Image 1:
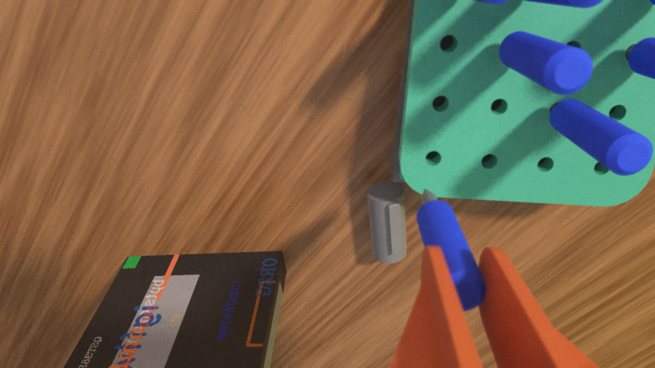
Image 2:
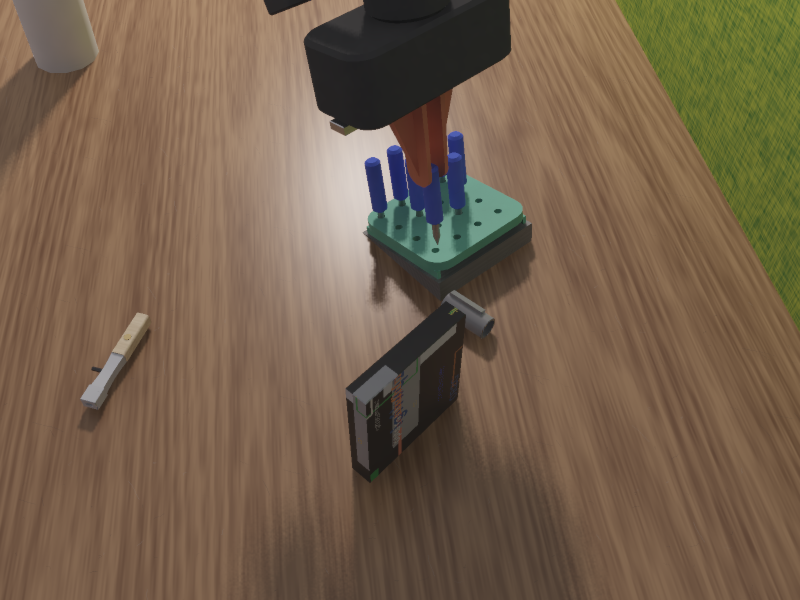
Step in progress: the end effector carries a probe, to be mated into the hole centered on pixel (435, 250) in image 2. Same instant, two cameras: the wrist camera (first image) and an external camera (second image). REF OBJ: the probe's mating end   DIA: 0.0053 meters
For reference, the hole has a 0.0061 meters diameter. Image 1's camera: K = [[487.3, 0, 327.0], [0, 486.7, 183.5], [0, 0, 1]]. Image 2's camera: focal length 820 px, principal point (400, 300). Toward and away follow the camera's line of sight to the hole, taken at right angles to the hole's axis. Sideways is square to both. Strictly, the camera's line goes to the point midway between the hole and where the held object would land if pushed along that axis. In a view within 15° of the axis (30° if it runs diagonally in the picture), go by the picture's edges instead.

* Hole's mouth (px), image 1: (433, 158)
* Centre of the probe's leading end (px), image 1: (425, 189)
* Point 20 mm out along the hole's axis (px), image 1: (442, 178)
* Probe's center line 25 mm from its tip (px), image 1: (436, 220)
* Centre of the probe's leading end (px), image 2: (437, 244)
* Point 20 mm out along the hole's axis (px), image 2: (432, 228)
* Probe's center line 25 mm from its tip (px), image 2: (434, 216)
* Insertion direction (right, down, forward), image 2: [0.12, 0.74, 0.66]
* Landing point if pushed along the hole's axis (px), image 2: (439, 257)
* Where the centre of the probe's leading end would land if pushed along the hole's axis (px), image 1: (421, 177)
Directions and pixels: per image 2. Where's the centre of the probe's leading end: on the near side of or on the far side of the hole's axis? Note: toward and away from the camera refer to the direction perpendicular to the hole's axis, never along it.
Near side
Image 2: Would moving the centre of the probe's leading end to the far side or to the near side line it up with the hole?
Far side
